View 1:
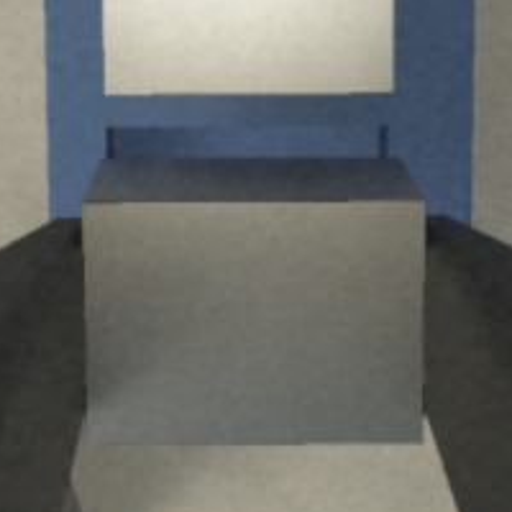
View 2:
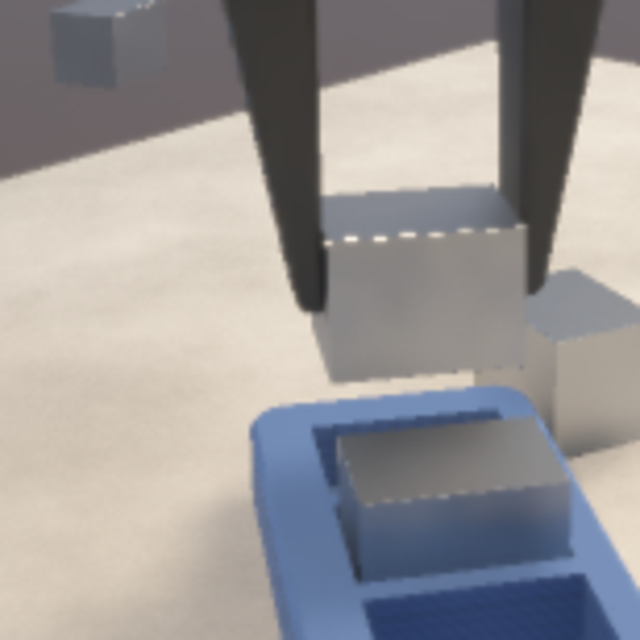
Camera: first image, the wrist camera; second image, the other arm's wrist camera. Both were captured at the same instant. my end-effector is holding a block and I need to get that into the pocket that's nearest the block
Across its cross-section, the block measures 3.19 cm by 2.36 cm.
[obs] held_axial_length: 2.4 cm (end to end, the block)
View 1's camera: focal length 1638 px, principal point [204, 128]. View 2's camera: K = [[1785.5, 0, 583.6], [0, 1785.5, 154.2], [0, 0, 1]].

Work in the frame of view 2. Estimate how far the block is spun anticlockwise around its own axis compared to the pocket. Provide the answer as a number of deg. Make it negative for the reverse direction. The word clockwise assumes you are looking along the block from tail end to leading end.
0
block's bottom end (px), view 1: [250, 264]
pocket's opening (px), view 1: [247, 230]
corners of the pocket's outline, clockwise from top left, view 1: [106, 127], [388, 125], [386, 331], [109, 332]
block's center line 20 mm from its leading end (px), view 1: [253, 312]
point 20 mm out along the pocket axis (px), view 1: [250, 269]
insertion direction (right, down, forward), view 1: [0.01, -0.15, 0.99]
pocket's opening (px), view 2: [417, 448]
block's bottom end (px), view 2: [416, 348]
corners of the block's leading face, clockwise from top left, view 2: [312, 330], [494, 314], [525, 366], [330, 385]
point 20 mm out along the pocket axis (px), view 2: [416, 339]
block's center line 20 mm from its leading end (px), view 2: [415, 235]
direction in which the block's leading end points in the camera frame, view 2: [-0.02, 0.96, 0.29]
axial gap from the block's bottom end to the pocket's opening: 19 mm
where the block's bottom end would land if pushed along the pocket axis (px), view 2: [417, 448]
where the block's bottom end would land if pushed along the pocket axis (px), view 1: [247, 228]
